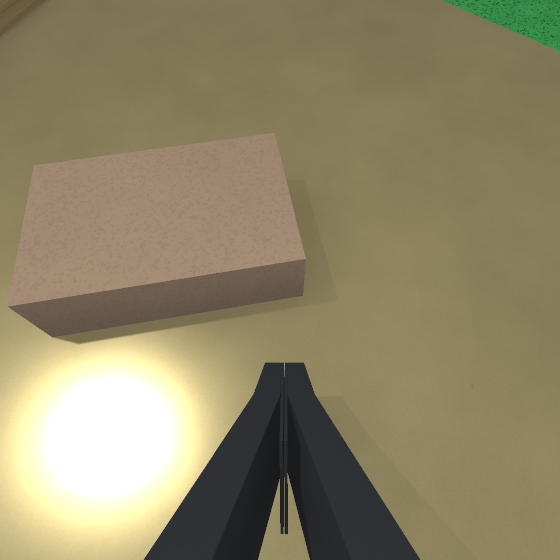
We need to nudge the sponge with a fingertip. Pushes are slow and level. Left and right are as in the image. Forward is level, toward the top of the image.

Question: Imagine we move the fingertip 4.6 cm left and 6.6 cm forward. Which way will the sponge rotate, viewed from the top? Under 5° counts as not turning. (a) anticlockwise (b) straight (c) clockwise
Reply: b

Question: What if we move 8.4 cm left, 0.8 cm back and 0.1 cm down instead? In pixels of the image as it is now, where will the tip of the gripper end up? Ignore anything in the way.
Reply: (15, 427)
